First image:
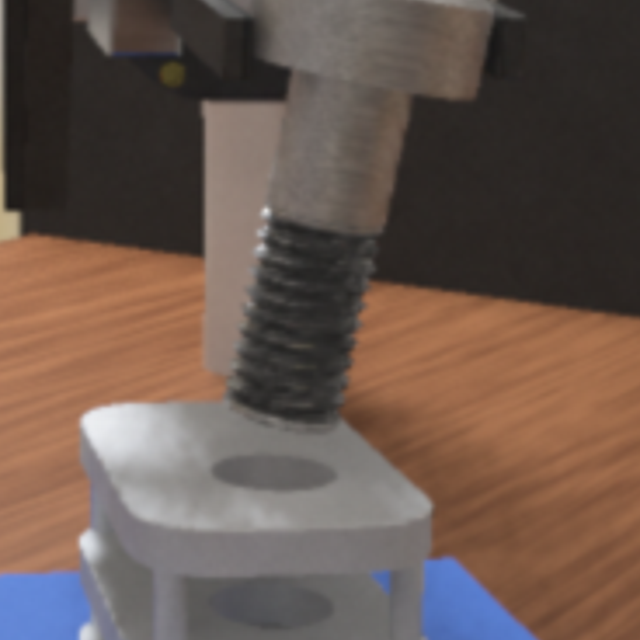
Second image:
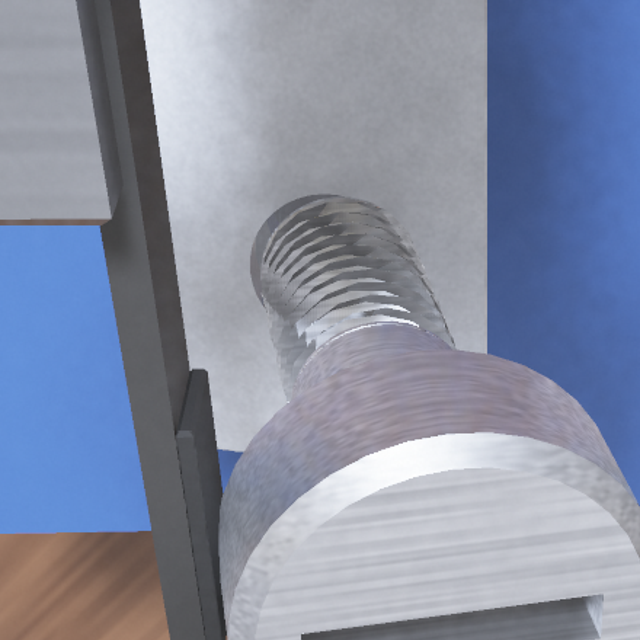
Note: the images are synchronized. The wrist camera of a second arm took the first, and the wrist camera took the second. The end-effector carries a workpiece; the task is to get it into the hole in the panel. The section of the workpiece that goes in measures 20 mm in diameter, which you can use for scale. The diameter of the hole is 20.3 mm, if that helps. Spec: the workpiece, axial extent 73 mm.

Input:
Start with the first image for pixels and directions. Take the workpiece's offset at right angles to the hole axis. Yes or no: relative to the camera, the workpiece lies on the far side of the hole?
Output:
Yes
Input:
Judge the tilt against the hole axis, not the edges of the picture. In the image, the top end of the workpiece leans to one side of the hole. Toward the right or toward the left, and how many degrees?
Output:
Toward the right, 11°
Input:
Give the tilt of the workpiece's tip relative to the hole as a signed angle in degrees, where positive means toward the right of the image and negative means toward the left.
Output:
-11°
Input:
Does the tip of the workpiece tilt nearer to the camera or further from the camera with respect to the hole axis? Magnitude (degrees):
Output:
further, 1°
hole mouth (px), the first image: (273, 472)
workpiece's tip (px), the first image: (280, 413)
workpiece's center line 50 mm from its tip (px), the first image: (345, 116)
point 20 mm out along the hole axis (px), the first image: (274, 351)
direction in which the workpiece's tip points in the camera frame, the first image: [-0.19, 0.97, 0.13]
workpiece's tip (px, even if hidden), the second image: (337, 268)
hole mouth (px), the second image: (327, 269)
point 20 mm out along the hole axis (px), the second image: (318, 333)
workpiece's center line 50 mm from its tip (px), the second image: (407, 487)
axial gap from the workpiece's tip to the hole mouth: 8.7 mm
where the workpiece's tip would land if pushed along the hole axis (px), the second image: (341, 242)
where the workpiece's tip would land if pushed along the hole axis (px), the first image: (279, 465)
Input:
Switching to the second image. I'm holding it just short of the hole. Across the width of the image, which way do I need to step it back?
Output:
To the left.
